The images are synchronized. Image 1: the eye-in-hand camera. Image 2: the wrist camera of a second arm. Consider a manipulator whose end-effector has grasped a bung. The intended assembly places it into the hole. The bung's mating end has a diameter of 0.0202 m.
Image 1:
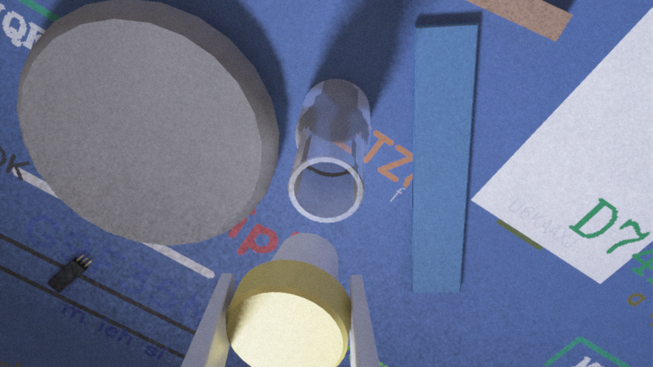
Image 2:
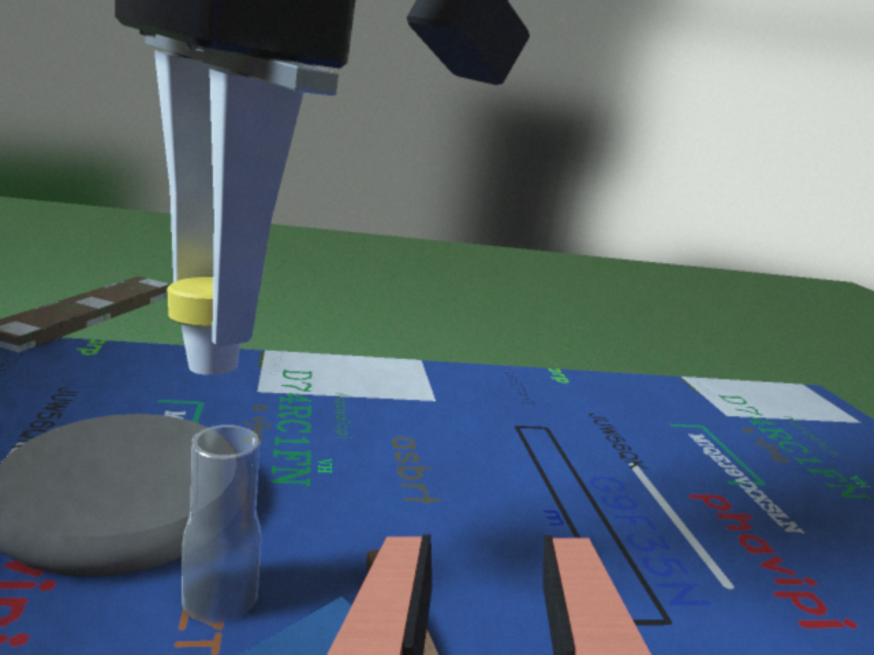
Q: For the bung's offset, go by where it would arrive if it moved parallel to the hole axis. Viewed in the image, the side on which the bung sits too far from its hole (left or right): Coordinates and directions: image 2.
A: Left

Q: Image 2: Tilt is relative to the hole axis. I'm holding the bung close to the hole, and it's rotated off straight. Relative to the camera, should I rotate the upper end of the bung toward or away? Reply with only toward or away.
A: toward

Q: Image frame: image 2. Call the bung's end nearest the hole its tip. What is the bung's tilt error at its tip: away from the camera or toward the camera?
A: The tip is off by 4° toward the camera.

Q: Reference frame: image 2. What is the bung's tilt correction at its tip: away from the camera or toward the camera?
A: The tip needs 4° away from the camera.

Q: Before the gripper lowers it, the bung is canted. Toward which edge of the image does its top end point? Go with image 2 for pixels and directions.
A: Left
